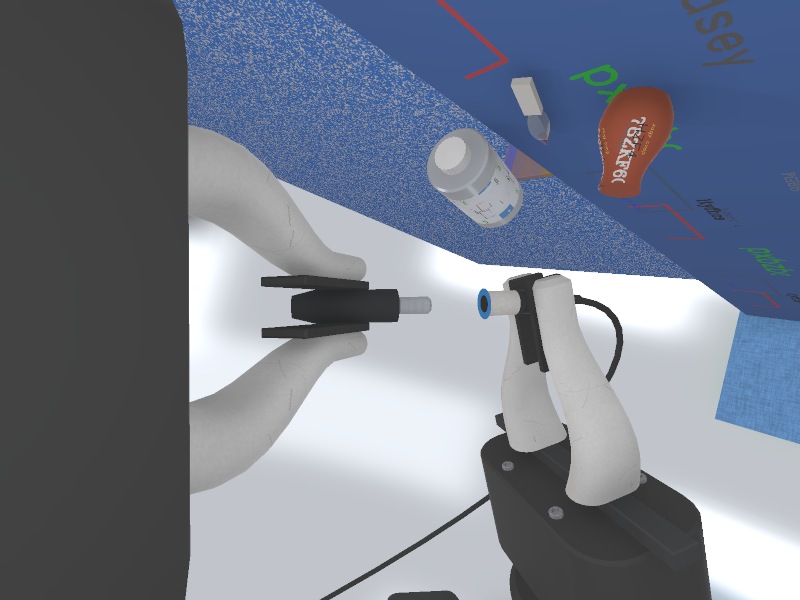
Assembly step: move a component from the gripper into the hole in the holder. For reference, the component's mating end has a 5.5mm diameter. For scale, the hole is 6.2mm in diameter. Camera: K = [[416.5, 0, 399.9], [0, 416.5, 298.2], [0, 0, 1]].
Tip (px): (430, 305)
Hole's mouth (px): (484, 303)
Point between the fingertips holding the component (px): (350, 306)
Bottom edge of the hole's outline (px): (484, 312)
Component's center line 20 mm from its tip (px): (368, 305)
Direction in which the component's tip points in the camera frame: [0.98, -0.01, 0.18]
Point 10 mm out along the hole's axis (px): (458, 305)
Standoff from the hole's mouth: 24 mm
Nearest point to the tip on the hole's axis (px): (420, 306)
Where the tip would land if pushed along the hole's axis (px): (497, 301)
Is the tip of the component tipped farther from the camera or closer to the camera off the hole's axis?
Closer
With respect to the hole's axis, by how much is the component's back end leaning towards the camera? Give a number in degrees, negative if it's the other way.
-3
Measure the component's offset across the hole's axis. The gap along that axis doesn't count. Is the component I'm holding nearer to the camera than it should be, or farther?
It's nearer than it should be.
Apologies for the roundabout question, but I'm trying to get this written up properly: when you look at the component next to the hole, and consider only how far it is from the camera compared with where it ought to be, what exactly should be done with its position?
Move it farther from the camera
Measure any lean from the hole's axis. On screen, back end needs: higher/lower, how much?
Lower, 2°
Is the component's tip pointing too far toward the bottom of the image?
Yes
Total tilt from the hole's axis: 4°
